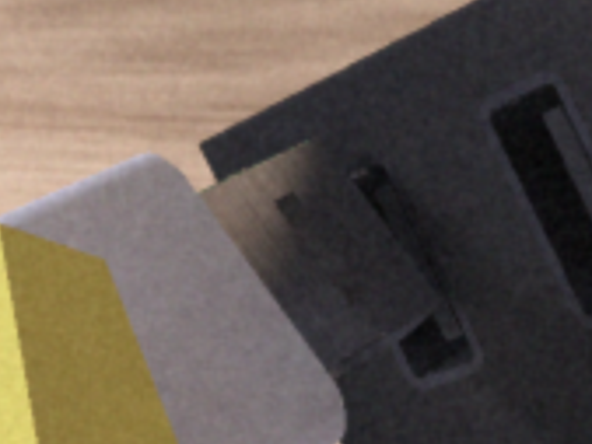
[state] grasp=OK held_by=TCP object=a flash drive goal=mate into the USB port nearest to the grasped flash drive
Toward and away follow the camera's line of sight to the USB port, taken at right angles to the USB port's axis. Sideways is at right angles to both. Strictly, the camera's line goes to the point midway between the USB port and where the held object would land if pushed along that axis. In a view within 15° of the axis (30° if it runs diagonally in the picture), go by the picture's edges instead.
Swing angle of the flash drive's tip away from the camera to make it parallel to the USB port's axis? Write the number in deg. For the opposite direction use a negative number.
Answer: 0
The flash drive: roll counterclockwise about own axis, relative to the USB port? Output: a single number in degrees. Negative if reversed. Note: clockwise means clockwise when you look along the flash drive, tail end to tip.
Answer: 15
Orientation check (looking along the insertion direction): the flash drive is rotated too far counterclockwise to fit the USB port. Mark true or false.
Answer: True
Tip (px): (361, 236)
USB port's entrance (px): (399, 271)
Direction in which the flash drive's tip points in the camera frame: [0.65, -0.23, 0.72]
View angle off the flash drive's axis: 43 degrees
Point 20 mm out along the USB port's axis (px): (170, 397)
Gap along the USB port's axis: 2 mm
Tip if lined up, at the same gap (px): (383, 280)
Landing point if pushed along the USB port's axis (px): (377, 227)
